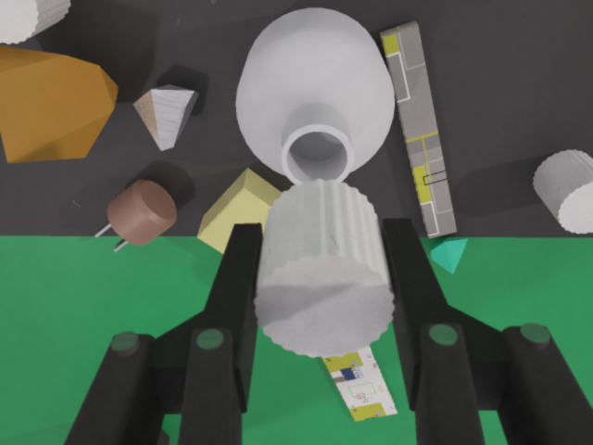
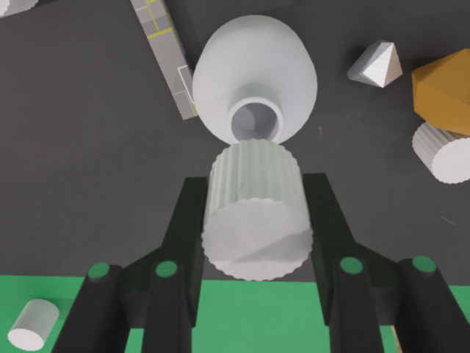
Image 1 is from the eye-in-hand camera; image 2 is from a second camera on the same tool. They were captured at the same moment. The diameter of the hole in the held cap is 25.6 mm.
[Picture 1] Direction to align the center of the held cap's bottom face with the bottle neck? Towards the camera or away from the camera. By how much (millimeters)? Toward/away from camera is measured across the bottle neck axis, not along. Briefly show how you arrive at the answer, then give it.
Picture 1: leading end at (321, 228), bottle neck at (317, 159)
Picture 2: leading end at (255, 178), bottle neck at (255, 125)
Let g be the gap along the axis, d the offset away from picture 1's camera, and s the offset to the right in picture 1
s ≈ 0.4 mm
In picture 1 it looks 18.2 mm out along the axis: 0.47 g + 0.88 d = 18.2
In picture 2 it looks 17.4 mm out along the axis: 0.4 g - 0.92 d + 0.01 s = 17.4
Solving: g = 40.9 mm, d = -1.1 mm
So: Away, 1.1 mm
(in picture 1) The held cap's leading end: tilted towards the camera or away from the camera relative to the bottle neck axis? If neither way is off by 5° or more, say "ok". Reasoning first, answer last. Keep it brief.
If it were straight, the held cap would be seen about 36° from end-on
It's seen about 34° from end-on
Its tail end leans 36 - 34 = 2° towards the camera, so its leading end points away from the camera
So: ok
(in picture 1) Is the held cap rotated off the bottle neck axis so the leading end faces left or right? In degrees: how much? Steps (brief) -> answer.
Leading end at (321, 228)
30 mm back along its center line: (323, 307)
If it were straight, that would be at (325, 310)
The difference has a component of 1.2 px left
At about 4.67 px/mm, that's 1.2 / 4.67 = 0.3 mm
Its tail end leans asin(0.3 / 30) = 1° that way, so its leading end points right
So: Right, 1°
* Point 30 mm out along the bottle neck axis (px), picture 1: (319, 209)
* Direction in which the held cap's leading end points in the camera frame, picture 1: [0.03, -0.56, 0.83]
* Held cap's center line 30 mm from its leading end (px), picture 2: (257, 240)
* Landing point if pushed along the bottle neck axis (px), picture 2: (254, 127)
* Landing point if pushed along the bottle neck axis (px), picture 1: (318, 156)
